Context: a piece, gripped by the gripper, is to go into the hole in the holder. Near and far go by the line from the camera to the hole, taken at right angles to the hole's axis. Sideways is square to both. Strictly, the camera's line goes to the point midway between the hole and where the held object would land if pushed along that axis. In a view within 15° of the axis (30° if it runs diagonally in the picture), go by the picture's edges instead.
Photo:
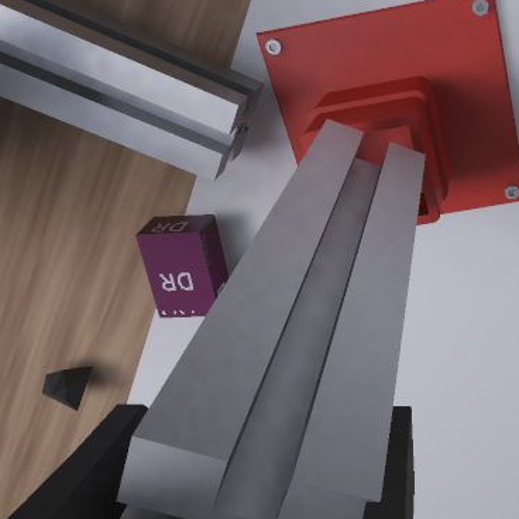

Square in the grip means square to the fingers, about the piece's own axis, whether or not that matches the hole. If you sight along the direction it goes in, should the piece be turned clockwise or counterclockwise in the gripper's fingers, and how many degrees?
Counterclockwise, 21 degrees

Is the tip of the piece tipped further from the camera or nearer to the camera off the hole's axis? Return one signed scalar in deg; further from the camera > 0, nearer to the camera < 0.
1

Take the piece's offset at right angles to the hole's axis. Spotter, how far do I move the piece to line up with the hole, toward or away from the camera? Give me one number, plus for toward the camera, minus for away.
-5.0 mm

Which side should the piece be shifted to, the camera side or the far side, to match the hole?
The far side, 5.0 mm.

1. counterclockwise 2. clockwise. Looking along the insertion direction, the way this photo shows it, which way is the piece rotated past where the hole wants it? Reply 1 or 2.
2

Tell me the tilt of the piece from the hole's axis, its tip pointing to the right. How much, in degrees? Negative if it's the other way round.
-1

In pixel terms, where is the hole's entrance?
(371, 179)

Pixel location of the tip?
(361, 181)

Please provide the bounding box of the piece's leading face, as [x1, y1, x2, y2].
[299, 118, 425, 239]

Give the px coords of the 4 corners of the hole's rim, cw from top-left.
(311, 142), (408, 125), (429, 214), (338, 229)

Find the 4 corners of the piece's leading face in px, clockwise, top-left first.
(327, 118), (425, 154), (392, 239), (299, 207)

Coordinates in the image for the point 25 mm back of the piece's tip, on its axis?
(348, 217)

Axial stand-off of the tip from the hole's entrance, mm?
15.7 mm

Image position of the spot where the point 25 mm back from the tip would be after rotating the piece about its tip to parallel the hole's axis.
(347, 217)
